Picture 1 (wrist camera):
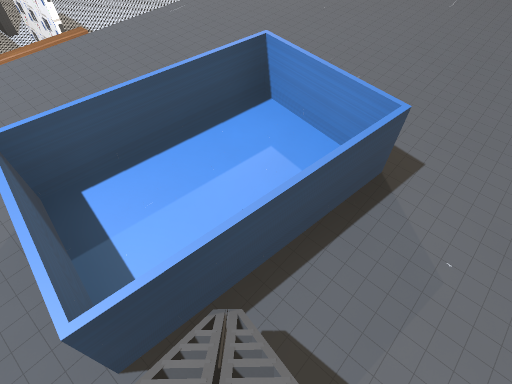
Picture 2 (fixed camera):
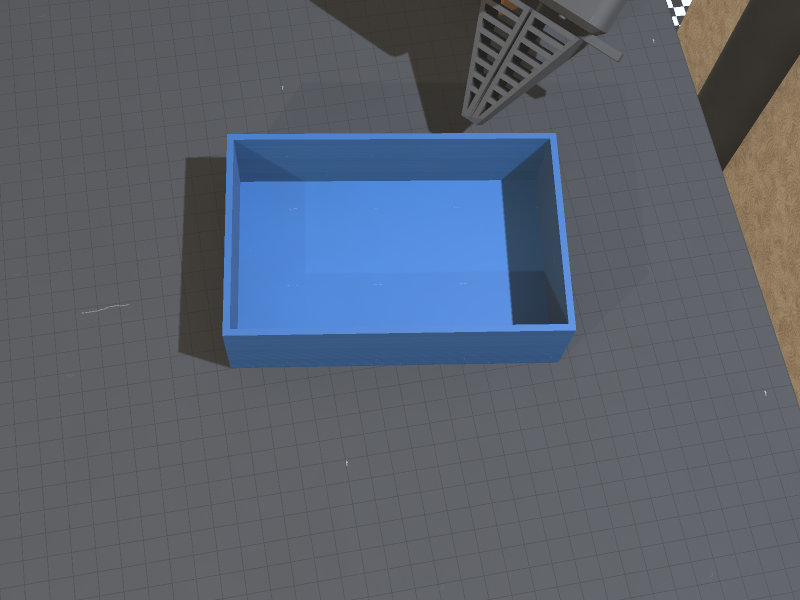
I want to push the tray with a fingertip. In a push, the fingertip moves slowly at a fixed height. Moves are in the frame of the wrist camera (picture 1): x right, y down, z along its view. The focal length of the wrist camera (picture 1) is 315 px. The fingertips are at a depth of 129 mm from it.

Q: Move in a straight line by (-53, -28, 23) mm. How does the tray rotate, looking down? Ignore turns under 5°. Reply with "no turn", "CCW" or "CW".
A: CW

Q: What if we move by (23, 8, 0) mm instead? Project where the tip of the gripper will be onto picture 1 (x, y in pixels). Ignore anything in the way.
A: (283, 346)

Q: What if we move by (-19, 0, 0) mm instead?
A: (181, 326)
